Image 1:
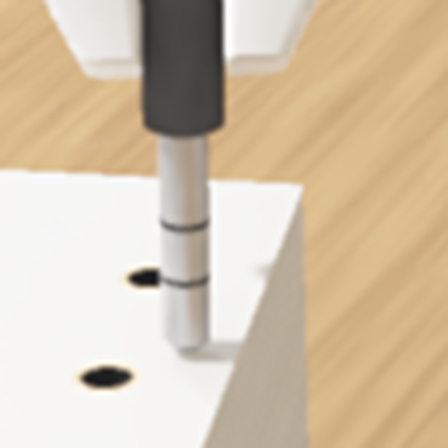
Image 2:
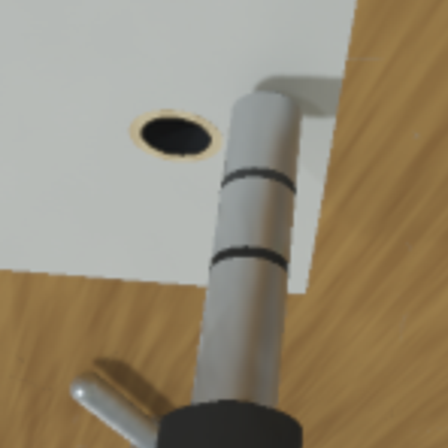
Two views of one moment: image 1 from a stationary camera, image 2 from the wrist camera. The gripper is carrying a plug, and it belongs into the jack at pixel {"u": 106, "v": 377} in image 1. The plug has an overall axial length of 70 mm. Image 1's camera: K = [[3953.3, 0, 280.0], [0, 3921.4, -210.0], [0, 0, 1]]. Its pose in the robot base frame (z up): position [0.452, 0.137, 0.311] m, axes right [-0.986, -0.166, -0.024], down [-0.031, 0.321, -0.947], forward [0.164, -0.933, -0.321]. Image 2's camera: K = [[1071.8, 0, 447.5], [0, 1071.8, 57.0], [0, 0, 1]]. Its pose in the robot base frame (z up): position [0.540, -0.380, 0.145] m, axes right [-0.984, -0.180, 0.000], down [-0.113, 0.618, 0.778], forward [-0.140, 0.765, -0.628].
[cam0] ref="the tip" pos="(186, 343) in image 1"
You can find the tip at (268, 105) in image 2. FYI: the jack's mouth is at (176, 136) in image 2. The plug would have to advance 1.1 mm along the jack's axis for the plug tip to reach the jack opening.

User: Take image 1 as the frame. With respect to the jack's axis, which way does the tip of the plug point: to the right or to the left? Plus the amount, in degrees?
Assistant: left, 1°
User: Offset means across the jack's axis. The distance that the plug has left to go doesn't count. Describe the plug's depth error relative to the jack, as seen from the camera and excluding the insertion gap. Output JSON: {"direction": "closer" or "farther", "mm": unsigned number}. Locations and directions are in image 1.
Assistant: {"direction": "farther", "mm": 6.3}
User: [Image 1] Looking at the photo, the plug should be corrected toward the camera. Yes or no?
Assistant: Yes
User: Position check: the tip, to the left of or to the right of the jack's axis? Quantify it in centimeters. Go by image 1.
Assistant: right, 1.01 cm
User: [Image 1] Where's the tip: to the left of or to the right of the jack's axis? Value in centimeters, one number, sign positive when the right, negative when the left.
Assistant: 1.01
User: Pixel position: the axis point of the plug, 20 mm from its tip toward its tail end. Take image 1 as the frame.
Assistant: (184, 196)
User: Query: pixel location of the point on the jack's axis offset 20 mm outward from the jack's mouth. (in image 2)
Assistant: (138, 330)
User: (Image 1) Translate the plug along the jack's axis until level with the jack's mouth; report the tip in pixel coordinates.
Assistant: (186, 351)
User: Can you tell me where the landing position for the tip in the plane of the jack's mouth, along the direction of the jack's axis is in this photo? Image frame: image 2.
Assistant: (269, 95)
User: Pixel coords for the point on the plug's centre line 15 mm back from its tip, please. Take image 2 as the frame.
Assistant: (251, 249)
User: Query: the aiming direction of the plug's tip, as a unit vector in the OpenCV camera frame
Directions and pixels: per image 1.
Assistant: [0.00, 0.95, 0.30]
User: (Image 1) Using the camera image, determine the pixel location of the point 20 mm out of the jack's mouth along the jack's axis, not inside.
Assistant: (100, 231)
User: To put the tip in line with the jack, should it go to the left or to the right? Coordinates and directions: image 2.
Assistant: left
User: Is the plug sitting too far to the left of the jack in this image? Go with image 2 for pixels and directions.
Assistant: No
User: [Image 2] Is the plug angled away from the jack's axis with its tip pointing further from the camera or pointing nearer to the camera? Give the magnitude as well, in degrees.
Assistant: further, 1°
